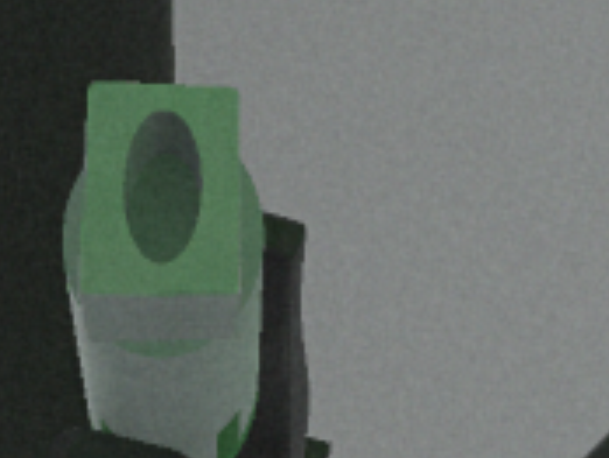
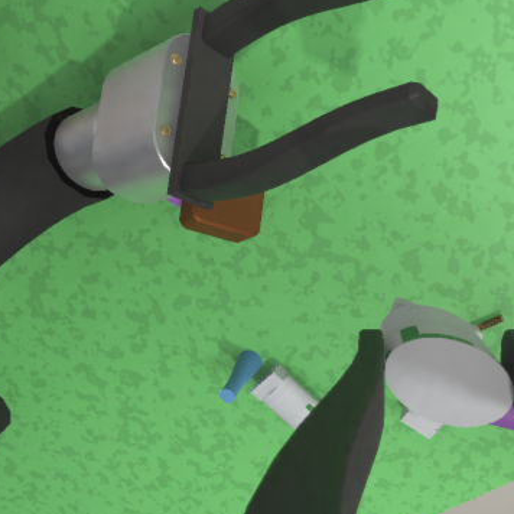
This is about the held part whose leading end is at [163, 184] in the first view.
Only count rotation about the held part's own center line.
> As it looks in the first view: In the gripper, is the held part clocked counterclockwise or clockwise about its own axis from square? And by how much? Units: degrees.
counterclockwise, 20°
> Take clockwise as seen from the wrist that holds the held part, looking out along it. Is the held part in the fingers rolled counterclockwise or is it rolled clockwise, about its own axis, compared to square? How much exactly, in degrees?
clockwise, 20°
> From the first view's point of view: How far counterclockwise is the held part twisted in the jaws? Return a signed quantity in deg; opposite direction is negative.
20
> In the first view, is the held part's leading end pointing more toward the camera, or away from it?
toward
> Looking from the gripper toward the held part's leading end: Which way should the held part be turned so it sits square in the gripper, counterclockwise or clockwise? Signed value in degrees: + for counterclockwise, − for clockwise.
20
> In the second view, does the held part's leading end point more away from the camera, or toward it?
away
